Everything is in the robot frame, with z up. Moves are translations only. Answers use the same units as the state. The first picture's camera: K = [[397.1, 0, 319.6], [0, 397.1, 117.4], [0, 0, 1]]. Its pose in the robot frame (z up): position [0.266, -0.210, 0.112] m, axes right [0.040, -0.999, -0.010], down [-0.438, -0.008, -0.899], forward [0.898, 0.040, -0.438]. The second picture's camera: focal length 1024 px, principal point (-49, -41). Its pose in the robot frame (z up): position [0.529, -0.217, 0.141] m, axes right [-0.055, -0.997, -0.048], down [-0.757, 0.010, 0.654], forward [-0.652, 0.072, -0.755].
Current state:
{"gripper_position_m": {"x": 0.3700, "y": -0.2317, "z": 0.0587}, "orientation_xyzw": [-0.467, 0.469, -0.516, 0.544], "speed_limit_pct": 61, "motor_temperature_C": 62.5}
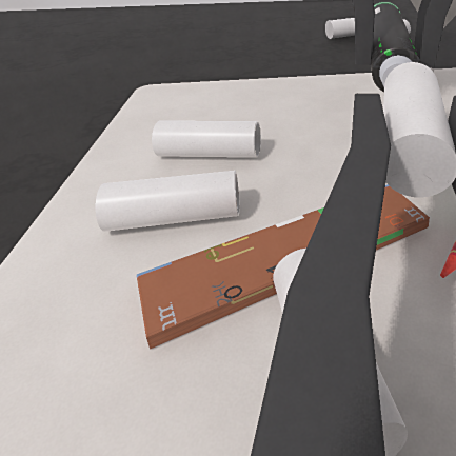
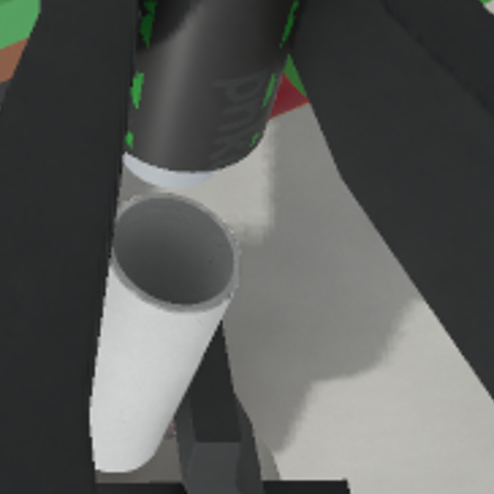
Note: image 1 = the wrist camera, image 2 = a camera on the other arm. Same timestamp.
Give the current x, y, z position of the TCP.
{"x": 0.3700, "y": -0.2317, "z": 0.0587}
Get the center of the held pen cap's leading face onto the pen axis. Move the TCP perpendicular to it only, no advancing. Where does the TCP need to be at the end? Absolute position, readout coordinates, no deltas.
{"x": 0.3702, "y": -0.2292, "z": 0.0546}
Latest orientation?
[-0.467, 0.469, -0.516, 0.544]
